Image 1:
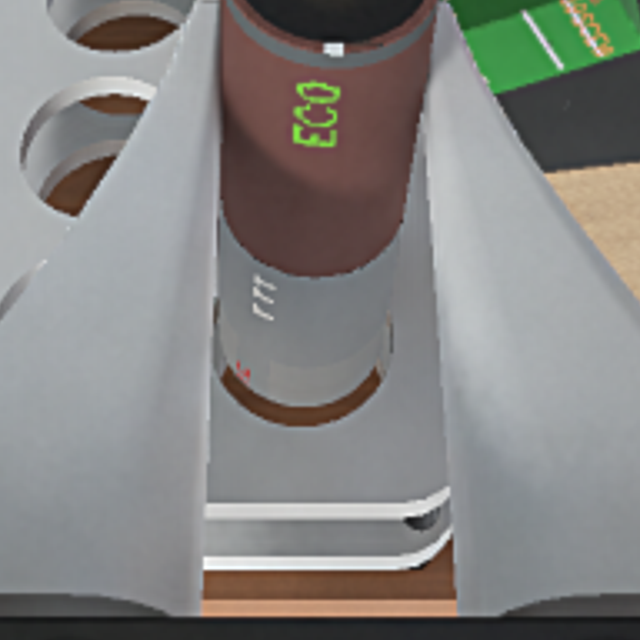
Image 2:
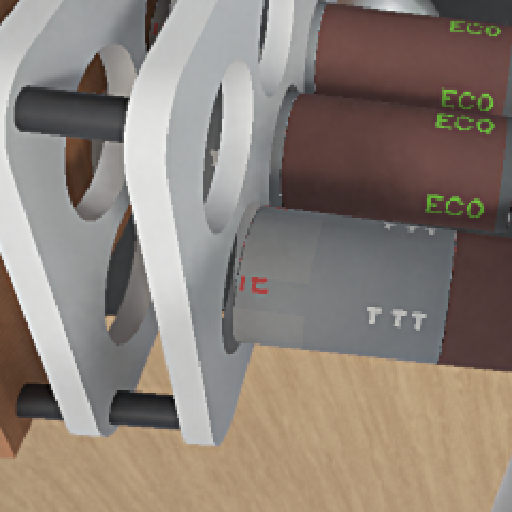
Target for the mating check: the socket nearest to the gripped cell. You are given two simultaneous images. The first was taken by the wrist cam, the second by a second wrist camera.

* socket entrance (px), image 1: (301, 333)
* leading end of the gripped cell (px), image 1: (301, 326)
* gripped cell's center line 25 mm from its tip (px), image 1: (310, 219)
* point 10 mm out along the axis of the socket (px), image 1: (301, 293)
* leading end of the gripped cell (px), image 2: (248, 272)
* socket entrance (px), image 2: (244, 275)
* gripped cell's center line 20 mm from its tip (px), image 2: (378, 288)
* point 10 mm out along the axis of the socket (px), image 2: (309, 282)
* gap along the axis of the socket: 0.5 mm
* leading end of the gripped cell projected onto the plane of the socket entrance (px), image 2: (245, 272)
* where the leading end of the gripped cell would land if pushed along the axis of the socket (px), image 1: (301, 328)
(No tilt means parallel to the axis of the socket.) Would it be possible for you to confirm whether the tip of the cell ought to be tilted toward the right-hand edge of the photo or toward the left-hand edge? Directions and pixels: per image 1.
It ought to be tilted toward the right-hand edge.
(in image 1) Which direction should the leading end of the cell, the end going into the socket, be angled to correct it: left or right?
right
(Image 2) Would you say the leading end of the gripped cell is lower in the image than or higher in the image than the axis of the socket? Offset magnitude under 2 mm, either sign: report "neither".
neither
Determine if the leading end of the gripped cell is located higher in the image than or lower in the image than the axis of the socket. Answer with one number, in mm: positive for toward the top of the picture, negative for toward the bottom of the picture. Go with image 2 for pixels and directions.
+0.5
